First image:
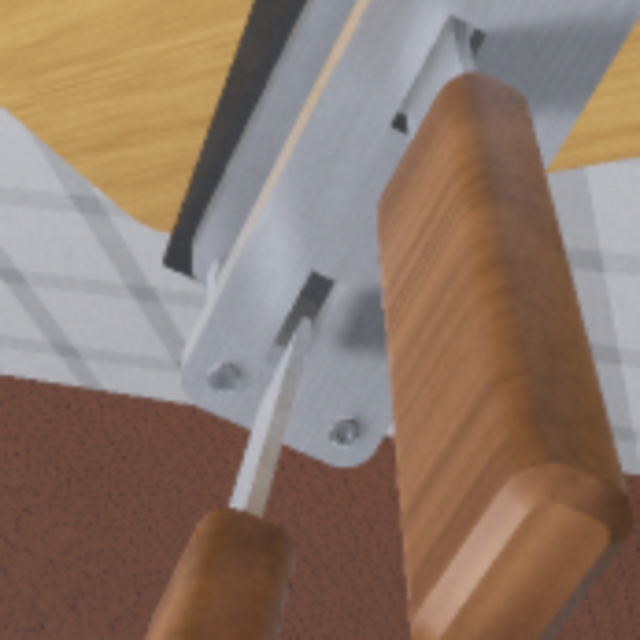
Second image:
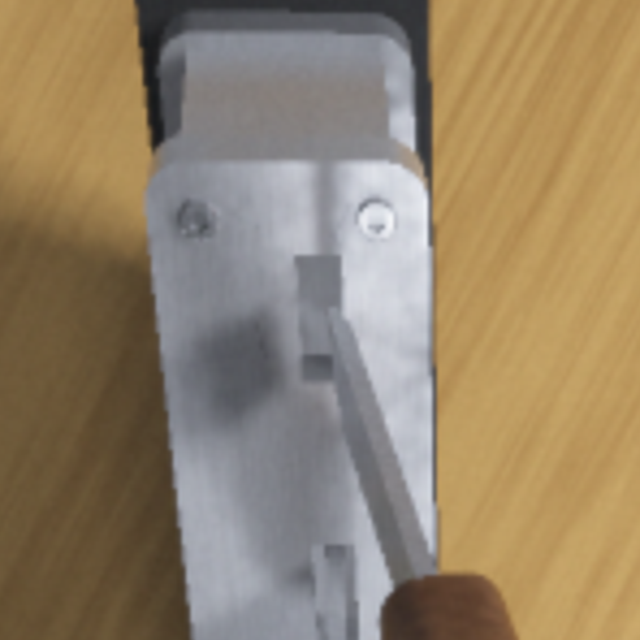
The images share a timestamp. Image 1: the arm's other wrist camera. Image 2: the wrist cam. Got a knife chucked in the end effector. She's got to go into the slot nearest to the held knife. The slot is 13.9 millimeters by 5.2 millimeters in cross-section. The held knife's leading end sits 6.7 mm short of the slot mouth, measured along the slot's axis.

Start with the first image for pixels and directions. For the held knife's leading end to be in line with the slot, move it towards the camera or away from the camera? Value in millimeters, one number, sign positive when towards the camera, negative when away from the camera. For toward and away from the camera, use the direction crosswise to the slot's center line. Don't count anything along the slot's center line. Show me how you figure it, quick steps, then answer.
The first image: tip at (292, 345), slot at (303, 324)
The second image: tip at (335, 344), slot at (320, 320)
Let g be the gap along the axis, d the offset away from the first image's camera, and s the offset to the right in the first image
s ≈ -1.5 mm
In the first image it looks 2.5 mm out along the axis: 0.42 g + 0.91 d + 0.01 s = 2.5
In the second image it looks 2.3 mm out along the axis: 0.41 g - 0.79 d + 0.46 s = 2.3
Solving: g = 6.7 mm, d = -0.3 mm
Answer: -0.3
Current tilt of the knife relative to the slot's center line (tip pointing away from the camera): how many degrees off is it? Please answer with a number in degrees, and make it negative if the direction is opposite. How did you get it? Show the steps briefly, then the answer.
Tip at (292, 345)
50 mm back along its center line: (240, 525)
If it were straight, that would be at (293, 548)
The difference has a component of 22.8 px towards the camera
At about 7.93 px/mm, that's 22.8 / 7.93 = 2.9 mm
Its tail end leans asin(2.9 / 50) = 3° that way, so its tip points away from the camera
Answer: 3
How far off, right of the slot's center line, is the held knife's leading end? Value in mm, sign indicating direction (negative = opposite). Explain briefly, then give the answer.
Tip at (292, 345), slot at (303, 324)
Gap along the axis ≈ 6.7 mm
Pushed straight in, it lands at (292, 323)
Its miss has a component of 11.2 px left
Scale that way ≈ 7.59 px/mm
Offset = 11.2 / 7.59 = 1.5 mm
Answer: -1.5
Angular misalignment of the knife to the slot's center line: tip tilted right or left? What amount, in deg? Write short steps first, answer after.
Tip at (292, 345)
50 mm back along its center line: (240, 525)
If it were straight, that would be at (293, 548)
The difference has a component of 52.3 px left
At about 9.07 px/mm, that's 52.3 / 9.07 = 5.8 mm
Its tail end leans asin(5.8 / 50) = 7° that way, so its tip points right
Answer: Right, 7°
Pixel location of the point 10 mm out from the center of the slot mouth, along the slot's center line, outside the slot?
(304, 359)
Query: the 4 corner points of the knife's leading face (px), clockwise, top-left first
(302, 316), (309, 319), (283, 374), (276, 371)
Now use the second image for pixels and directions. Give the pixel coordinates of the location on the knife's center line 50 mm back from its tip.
(415, 585)
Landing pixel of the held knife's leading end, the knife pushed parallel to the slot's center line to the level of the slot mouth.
(334, 316)
